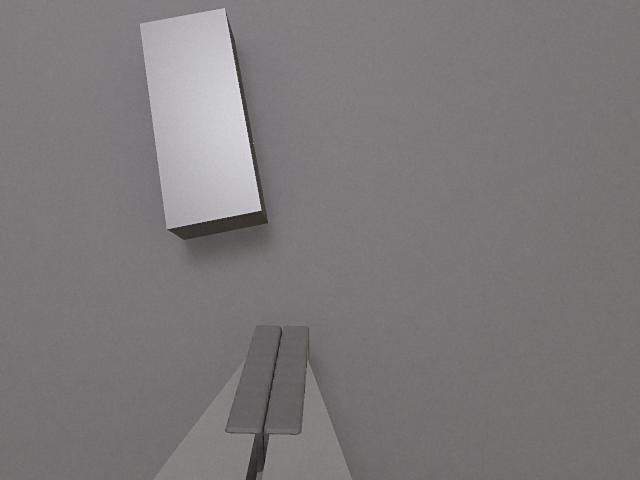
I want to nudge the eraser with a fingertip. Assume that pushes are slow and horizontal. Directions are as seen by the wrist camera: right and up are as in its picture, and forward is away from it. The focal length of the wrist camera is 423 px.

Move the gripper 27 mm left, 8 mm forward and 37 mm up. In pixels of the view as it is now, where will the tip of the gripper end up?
(180, 191)

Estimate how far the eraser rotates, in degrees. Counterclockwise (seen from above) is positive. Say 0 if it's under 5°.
-16
